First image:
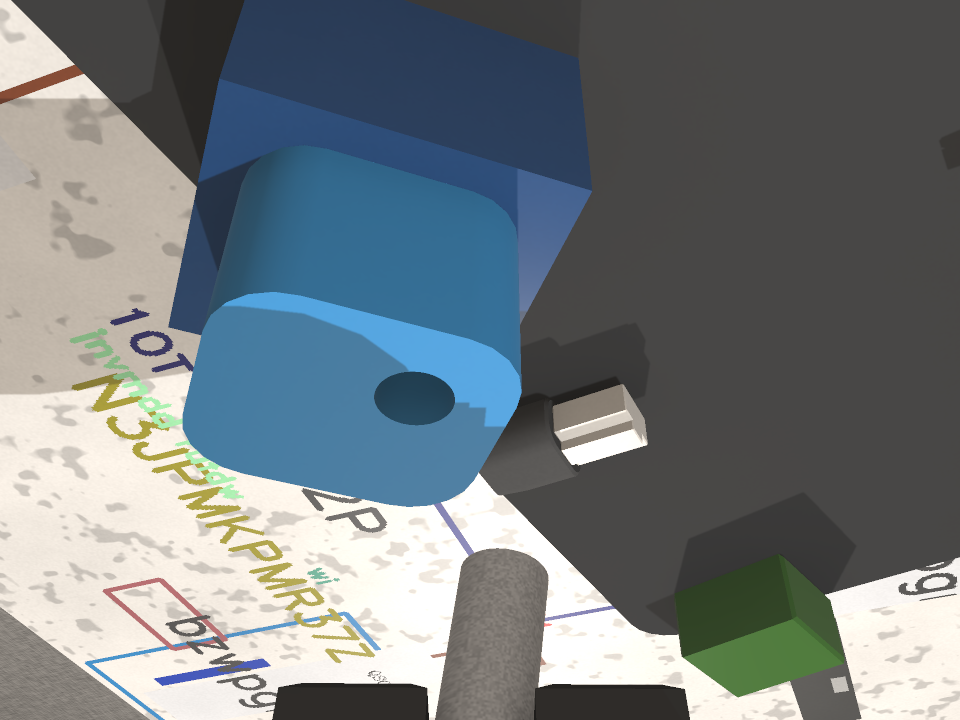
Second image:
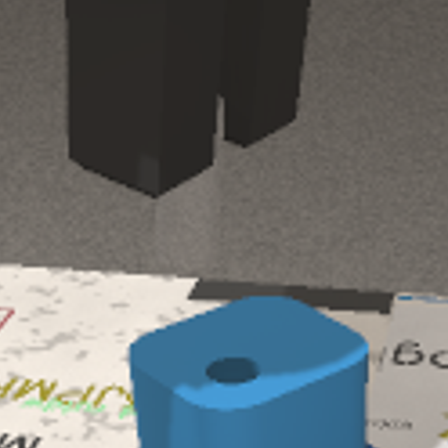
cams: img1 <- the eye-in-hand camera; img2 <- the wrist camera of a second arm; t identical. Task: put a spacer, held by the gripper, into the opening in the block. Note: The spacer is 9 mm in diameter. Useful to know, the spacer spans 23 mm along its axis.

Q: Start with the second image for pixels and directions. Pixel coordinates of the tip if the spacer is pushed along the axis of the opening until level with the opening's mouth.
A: (198, 397)
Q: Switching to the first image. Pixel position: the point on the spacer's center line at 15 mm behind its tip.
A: (486, 711)
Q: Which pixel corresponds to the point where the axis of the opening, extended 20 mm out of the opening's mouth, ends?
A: (404, 543)
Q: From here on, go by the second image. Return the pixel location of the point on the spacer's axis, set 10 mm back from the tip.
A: (189, 191)
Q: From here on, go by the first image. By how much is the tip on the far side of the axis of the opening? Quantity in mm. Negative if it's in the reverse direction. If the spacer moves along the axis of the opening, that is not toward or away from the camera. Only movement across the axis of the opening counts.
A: -0.4
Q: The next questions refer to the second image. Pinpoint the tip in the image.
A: (187, 258)
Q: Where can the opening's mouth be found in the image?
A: (233, 370)
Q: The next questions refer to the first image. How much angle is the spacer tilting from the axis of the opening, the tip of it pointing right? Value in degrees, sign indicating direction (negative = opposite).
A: 6.9
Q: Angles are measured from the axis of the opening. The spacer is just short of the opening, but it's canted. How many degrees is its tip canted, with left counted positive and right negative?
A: -6.9°
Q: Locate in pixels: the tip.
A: (504, 575)
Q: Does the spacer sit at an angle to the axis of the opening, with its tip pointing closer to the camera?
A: No
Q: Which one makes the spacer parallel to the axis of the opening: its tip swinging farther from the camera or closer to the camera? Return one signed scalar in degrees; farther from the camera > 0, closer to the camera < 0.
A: -2.7
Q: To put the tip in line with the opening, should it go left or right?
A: Left
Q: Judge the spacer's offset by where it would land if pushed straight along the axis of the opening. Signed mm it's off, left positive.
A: -10.3 mm
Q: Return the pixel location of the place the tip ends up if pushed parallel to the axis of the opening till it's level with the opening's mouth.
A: (503, 399)
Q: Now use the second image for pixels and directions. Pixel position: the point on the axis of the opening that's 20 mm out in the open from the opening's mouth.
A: (226, 257)
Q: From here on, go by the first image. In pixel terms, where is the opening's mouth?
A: (414, 399)
